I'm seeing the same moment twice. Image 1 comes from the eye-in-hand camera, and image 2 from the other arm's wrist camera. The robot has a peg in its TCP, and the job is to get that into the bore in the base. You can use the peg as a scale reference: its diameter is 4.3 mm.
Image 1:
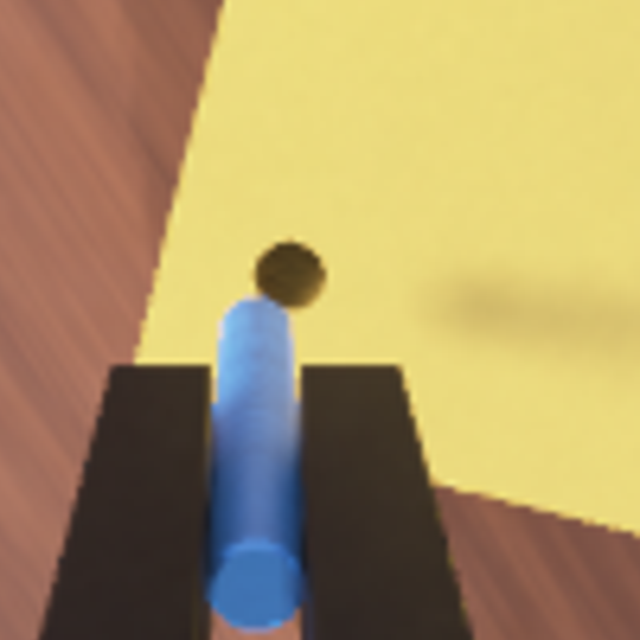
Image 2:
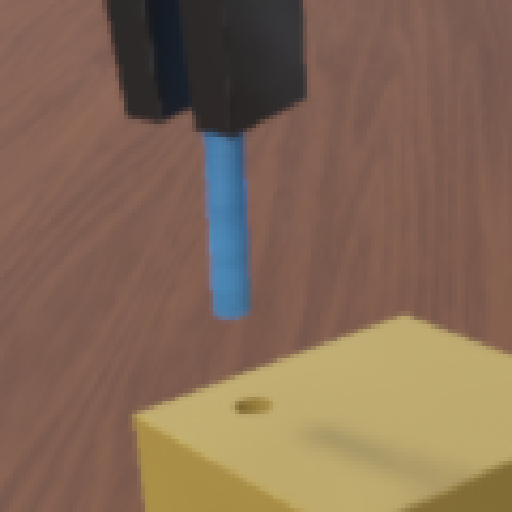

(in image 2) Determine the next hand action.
Move the peg 0.0015 m right and 0.0009 m to the near side. Then push it straight in.
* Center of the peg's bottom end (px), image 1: (256, 330)
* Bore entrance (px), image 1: (289, 276)
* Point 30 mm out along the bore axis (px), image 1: (275, 429)
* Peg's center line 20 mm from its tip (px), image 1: (256, 441)
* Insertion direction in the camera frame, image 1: [0.04, -0.33, 0.94]
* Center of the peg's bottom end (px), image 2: (232, 312)
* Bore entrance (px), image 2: (253, 405)
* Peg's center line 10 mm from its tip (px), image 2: (228, 226)
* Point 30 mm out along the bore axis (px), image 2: (233, 146)
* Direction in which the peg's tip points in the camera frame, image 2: [0.03, 0.87, 0.48]
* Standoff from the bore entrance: 0.0112 m
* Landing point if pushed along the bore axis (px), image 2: (240, 403)
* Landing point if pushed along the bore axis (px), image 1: (262, 280)
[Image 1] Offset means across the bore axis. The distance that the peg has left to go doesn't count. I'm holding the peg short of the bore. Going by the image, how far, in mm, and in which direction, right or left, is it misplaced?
1.7 mm, left
